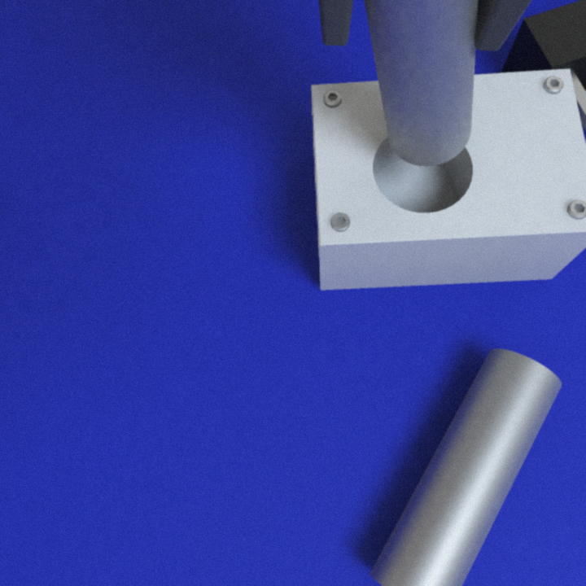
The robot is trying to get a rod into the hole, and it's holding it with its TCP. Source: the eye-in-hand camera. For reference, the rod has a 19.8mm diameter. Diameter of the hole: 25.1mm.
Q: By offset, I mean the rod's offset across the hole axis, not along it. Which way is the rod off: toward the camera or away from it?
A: Away from the camera, 5.6 mm.

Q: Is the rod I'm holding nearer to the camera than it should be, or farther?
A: It's farther than it should be.

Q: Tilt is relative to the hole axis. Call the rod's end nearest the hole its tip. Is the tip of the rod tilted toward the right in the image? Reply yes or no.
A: yes

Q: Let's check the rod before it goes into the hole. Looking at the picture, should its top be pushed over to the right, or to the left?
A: Right

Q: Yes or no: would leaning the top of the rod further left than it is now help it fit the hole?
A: no
